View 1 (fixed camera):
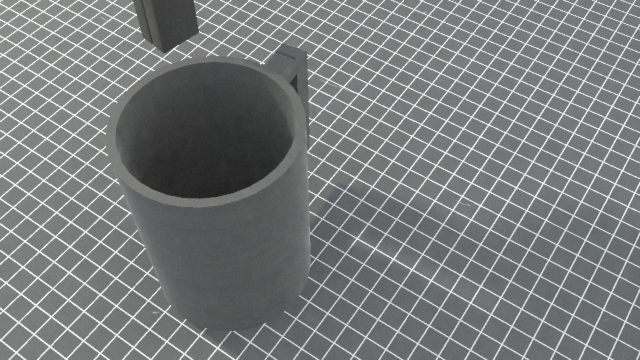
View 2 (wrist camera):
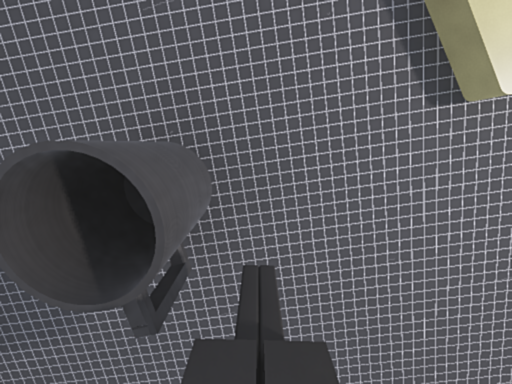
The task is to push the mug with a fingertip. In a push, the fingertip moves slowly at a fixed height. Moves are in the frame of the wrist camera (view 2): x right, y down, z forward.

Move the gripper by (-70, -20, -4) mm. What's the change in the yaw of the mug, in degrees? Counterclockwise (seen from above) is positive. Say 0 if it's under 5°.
-9
